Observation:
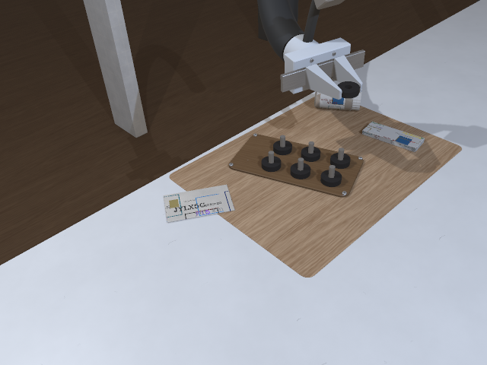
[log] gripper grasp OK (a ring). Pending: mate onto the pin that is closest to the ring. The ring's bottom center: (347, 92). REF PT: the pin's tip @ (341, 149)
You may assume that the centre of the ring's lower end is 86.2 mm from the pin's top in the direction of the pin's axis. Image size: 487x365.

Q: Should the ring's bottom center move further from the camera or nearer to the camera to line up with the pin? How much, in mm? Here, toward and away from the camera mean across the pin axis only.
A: Unclear from this view: probably between 2.0 mm nearer and 9.0 mm further. I'd look again from closer, or from another side.

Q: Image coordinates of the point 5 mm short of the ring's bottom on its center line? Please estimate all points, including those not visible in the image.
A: (348, 89)

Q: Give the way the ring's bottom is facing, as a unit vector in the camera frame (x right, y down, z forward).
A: [0.07, 0.73, 0.67]

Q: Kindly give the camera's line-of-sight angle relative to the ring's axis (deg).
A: 59

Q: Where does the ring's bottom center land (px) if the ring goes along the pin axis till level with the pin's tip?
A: (341, 149)

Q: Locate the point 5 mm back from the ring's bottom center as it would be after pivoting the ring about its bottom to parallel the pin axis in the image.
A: (348, 89)
